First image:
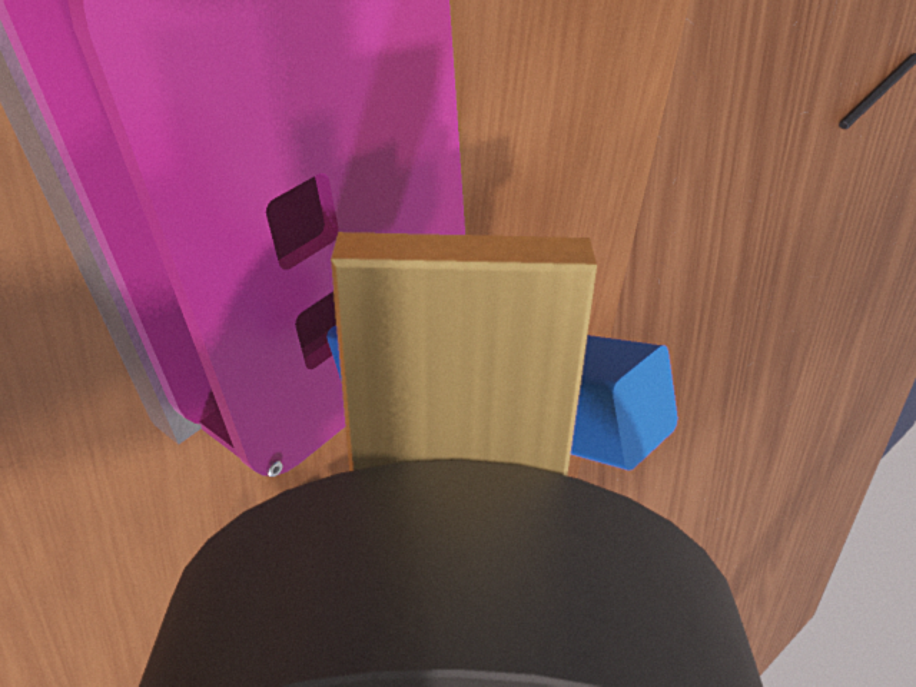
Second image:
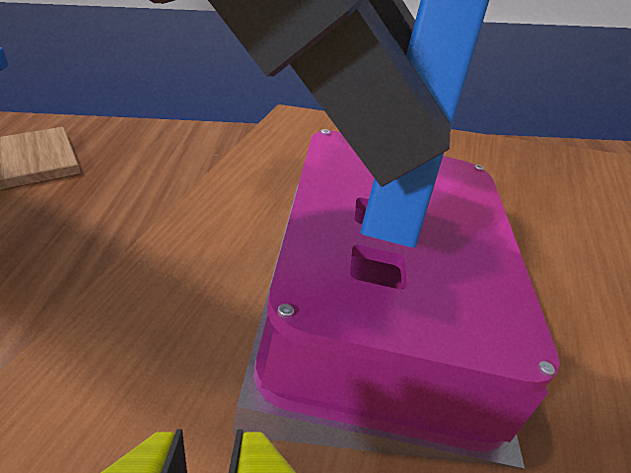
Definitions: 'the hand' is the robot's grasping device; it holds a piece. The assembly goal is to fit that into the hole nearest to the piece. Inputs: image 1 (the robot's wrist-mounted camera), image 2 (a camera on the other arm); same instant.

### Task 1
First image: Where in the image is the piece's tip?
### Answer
(362,348)

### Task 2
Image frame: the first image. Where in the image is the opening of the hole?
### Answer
(328,327)

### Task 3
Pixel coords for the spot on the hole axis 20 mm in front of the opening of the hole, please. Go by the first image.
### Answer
(387,360)

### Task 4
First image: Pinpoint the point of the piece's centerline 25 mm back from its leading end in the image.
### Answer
(435,363)

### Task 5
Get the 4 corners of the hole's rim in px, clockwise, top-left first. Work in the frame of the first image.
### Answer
(293,317), (348,280), (359,335), (307,373)

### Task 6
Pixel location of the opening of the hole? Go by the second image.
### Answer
(378,266)

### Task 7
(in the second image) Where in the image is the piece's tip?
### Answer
(388,234)

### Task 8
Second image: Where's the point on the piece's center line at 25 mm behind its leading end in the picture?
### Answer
(411,150)

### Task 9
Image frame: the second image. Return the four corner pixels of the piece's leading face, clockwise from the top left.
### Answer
(363,220), (414,234), (416,248), (359,233)

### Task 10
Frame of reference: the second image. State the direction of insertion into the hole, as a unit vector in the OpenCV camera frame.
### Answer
[-0.20, 0.79, 0.59]

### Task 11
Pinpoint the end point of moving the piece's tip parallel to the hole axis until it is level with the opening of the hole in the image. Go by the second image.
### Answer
(377,265)

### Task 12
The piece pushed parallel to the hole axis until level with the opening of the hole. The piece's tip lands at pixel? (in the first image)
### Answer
(326,328)

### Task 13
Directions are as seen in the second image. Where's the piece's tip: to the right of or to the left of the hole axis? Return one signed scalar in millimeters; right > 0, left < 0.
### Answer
-0.5

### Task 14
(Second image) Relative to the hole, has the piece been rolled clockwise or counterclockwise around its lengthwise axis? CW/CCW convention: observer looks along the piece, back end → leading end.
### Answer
Clockwise

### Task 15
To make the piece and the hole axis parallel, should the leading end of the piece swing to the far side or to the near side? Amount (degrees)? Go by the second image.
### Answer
19 degrees to the far side

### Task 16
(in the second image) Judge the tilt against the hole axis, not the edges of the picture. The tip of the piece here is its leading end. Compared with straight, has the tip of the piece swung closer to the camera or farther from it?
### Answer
closer
